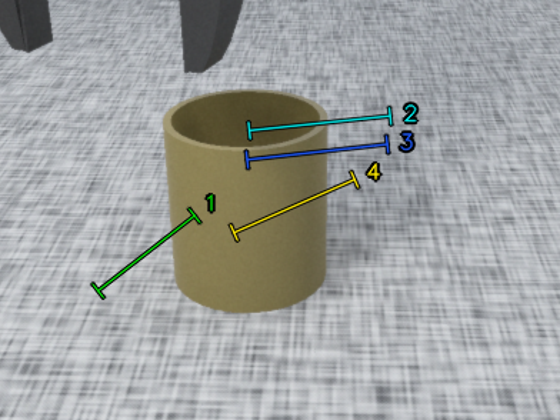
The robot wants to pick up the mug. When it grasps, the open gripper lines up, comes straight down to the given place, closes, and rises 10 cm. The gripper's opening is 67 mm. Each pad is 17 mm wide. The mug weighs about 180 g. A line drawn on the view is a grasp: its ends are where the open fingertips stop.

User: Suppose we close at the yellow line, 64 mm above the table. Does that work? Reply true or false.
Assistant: false
